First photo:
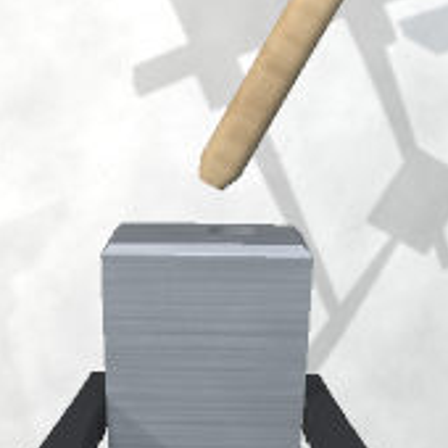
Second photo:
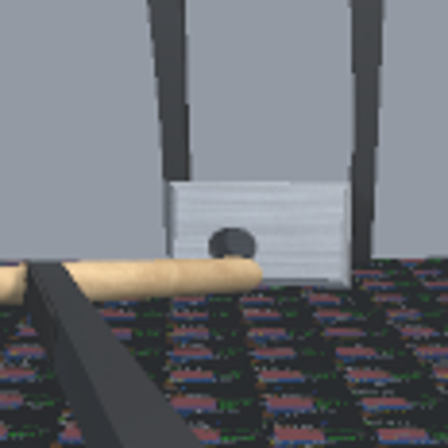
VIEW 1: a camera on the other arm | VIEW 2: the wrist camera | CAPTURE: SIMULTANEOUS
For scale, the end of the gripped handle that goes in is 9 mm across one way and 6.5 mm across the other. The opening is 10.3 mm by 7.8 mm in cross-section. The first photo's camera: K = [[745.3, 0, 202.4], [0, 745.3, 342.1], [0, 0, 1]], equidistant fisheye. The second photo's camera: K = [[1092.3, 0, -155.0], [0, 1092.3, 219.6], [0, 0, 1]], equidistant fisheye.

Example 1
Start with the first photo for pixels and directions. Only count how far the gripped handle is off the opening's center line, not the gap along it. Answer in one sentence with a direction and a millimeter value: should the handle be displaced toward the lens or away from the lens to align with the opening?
It should be displaced 5 mm toward the lens.
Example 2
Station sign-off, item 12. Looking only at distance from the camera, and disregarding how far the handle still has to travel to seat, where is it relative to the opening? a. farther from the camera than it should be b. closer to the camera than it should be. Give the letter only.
a
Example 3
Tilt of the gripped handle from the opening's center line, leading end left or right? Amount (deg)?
28 degrees left
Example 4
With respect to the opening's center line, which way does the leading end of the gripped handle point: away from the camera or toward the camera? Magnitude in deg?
1 degree away
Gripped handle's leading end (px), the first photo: (210, 184)
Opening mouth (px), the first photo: (234, 230)
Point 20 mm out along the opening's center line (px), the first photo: (236, 129)
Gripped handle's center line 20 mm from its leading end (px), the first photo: (259, 97)
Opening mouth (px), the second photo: (232, 247)
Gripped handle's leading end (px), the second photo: (251, 273)
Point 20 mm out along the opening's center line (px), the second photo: (221, 252)
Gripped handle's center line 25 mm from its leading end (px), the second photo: (177, 277)
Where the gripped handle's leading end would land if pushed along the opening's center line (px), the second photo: (254, 271)
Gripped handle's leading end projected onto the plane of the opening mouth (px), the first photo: (210, 224)
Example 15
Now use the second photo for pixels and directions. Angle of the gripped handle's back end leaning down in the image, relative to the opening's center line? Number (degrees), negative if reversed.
-1
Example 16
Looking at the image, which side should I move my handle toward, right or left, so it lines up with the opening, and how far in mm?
Left, 5 mm
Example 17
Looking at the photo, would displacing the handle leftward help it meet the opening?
Yes
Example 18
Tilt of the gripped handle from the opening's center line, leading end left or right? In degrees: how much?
28 degrees right
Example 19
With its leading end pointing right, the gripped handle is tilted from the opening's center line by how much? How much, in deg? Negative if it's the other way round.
28
